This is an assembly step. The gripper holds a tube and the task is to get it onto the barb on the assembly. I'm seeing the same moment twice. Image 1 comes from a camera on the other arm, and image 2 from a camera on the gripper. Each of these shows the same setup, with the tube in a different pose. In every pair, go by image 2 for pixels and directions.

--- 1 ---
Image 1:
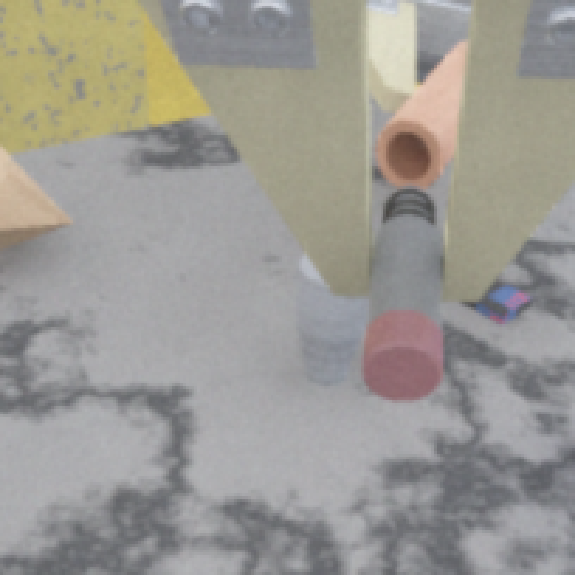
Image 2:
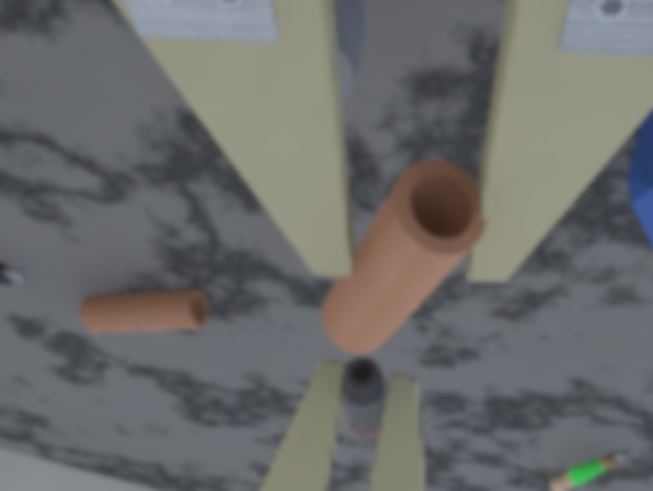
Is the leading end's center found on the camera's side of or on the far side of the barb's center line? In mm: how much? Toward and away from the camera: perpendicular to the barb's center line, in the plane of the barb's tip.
4.4 mm to the far side
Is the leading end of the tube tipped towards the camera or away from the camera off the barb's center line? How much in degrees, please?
3° away
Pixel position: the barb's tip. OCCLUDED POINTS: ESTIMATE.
(361, 372)
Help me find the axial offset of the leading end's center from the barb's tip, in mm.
27.1

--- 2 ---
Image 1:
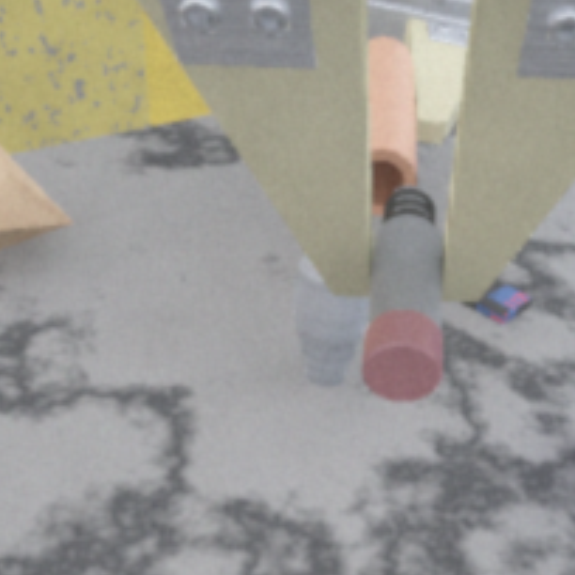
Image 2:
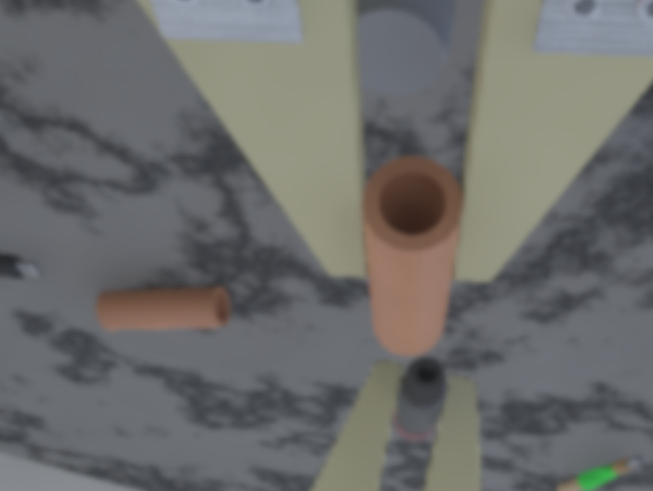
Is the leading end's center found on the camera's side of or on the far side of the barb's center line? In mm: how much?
5.7 mm to the far side
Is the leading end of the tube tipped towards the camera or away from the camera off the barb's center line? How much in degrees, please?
1° away
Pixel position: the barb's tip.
(426, 372)
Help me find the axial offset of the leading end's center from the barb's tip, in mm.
17.1

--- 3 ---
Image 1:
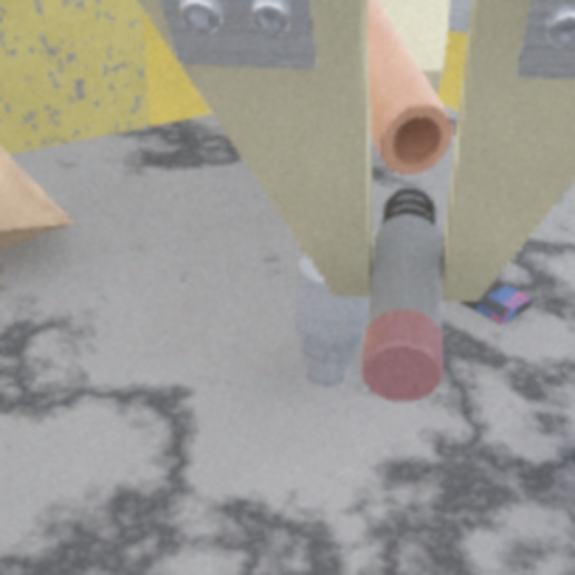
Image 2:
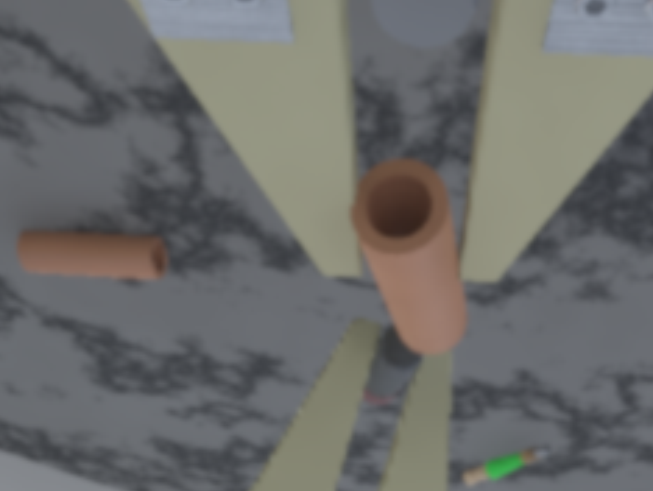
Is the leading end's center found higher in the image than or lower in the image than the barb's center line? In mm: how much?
3.8 mm lower
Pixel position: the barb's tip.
(413, 331)
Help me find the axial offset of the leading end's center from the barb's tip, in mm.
18.7

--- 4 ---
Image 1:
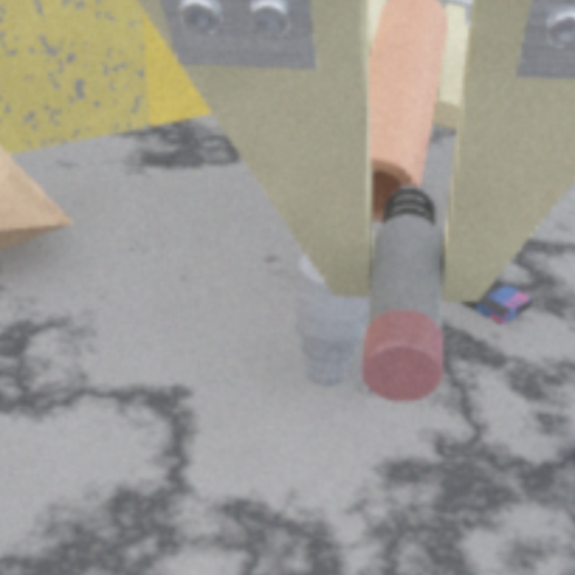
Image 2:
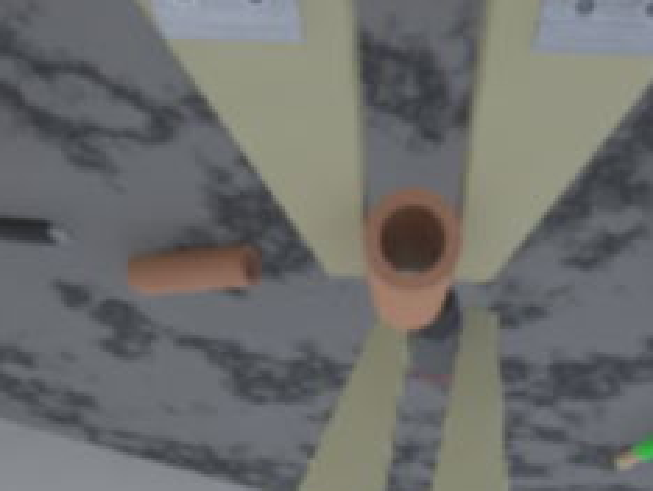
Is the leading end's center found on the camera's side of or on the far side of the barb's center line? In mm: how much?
0.5 mm to the far side
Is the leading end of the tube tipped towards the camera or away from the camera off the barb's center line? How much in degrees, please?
13° away
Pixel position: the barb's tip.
(436, 298)
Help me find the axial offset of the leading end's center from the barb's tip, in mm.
2.0
